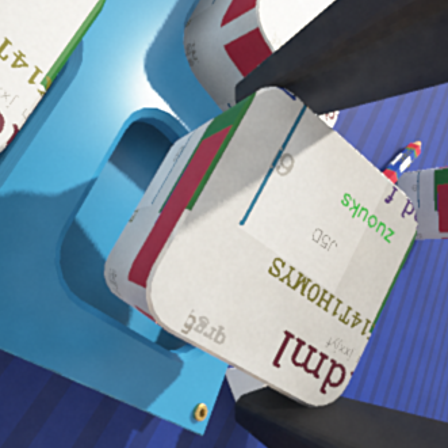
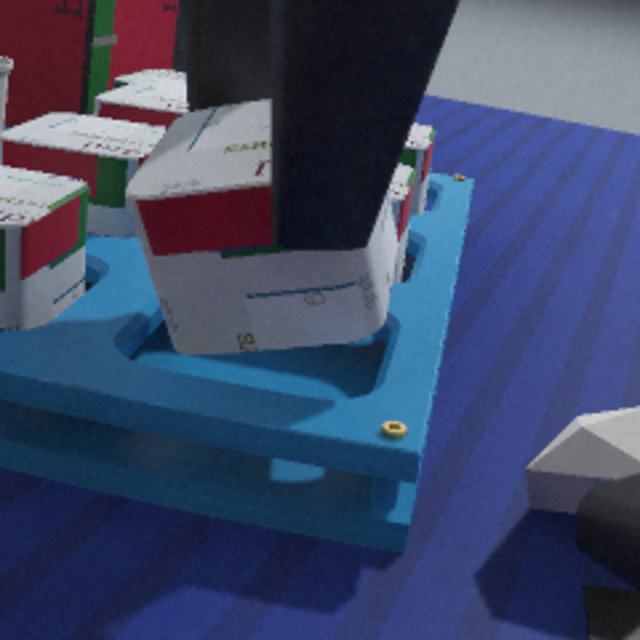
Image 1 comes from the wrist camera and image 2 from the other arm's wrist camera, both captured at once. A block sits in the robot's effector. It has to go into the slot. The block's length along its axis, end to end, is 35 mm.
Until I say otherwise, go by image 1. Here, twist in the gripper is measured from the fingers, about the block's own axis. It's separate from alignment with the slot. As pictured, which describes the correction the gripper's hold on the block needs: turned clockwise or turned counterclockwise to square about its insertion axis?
It needs to be turned counterclockwise.
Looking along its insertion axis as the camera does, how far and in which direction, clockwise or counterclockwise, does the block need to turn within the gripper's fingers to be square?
It needs to turn 30° counterclockwise in the fingers.
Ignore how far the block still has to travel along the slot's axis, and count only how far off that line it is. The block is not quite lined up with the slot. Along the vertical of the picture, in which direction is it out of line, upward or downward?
Downward
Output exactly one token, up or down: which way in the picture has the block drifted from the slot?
down
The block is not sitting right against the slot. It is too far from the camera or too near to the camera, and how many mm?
Too far from the camera, by 4 mm.
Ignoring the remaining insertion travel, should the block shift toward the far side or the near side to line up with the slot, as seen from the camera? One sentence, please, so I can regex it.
It should shift toward the near side.
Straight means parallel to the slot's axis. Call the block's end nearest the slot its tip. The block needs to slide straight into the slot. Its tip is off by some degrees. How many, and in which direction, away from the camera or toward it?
21 degrees, away from the camera.
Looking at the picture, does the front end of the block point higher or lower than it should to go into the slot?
higher
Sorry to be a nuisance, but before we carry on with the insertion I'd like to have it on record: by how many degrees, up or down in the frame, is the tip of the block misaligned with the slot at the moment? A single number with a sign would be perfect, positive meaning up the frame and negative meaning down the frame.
+2°
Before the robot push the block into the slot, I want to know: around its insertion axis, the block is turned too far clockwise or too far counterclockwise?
Too far counterclockwise
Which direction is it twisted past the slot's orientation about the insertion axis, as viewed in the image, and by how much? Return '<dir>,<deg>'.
counterclockwise,2
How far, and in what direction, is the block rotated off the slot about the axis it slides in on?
2 degrees counterclockwise
